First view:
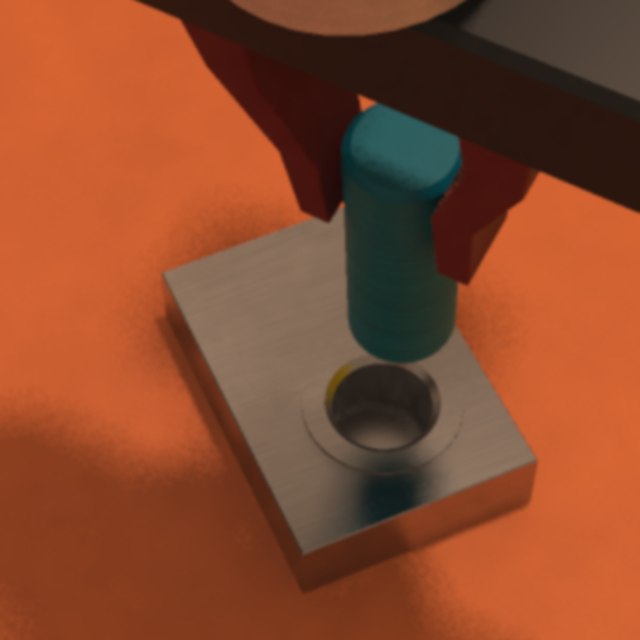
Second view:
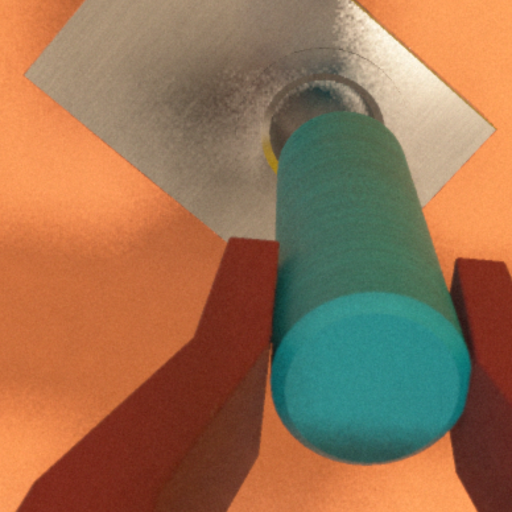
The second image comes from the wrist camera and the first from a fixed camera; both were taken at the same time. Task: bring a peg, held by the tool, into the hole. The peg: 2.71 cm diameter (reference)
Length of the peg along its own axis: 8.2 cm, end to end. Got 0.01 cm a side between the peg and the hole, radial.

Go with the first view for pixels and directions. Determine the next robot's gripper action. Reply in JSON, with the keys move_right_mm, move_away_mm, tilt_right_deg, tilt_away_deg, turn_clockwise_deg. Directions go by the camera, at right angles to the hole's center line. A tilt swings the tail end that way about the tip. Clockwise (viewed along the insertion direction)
{"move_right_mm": -3.7, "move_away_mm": 0.3, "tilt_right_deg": 1, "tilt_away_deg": 7, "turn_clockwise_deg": 0}
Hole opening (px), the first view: (382, 401)
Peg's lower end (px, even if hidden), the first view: (401, 318)
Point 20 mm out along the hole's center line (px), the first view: (384, 361)
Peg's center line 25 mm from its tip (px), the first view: (402, 271)
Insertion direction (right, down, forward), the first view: [0.03, 0.59, 0.81]
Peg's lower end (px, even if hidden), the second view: (341, 169)
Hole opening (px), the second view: (323, 135)
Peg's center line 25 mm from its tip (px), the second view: (348, 217)
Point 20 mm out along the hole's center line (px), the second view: (323, 152)
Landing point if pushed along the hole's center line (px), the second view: (337, 131)
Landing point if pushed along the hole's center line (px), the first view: (396, 403)
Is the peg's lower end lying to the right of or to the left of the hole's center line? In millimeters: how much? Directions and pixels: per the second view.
3.6 mm right
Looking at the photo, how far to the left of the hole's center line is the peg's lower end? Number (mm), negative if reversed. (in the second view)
-3.6
